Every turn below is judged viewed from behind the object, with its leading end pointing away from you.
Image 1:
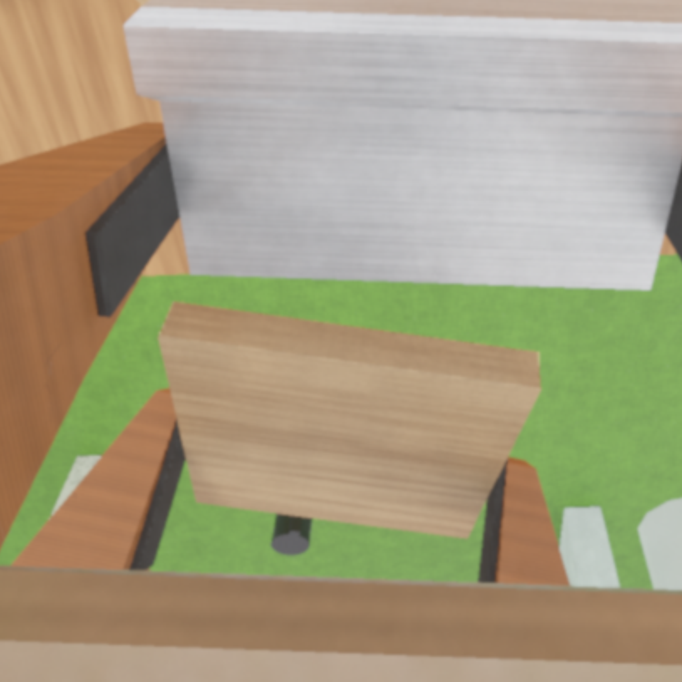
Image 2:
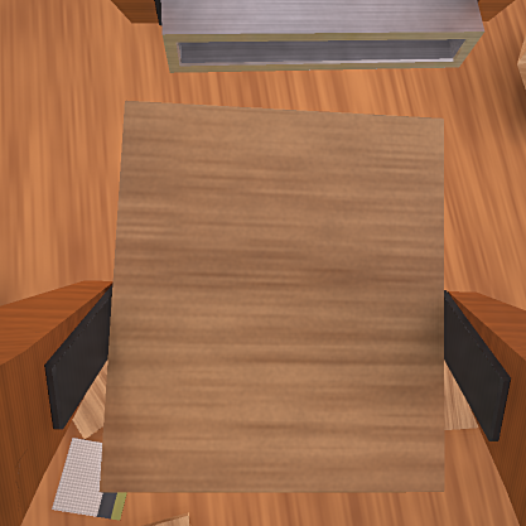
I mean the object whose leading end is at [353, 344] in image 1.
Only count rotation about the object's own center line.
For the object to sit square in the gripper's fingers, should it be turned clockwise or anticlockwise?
Anticlockwise
